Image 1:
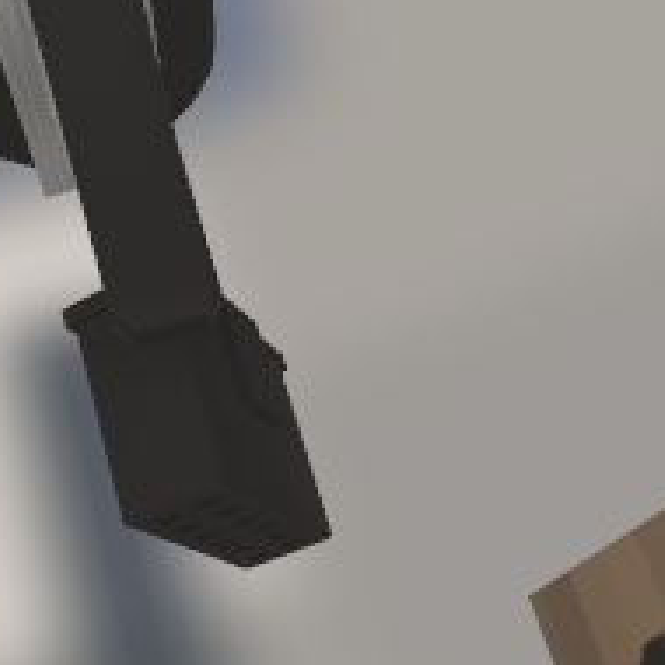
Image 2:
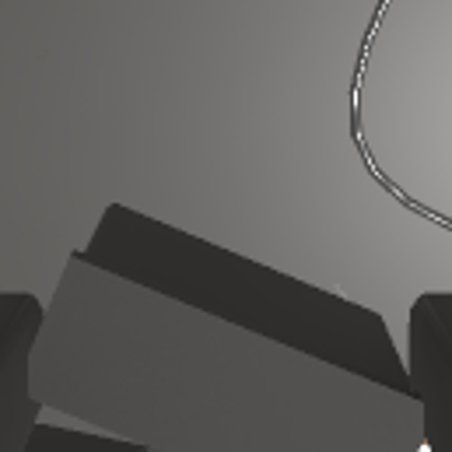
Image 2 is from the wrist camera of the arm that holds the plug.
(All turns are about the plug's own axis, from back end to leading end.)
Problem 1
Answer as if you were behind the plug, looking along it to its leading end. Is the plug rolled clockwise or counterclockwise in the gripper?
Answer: clockwise
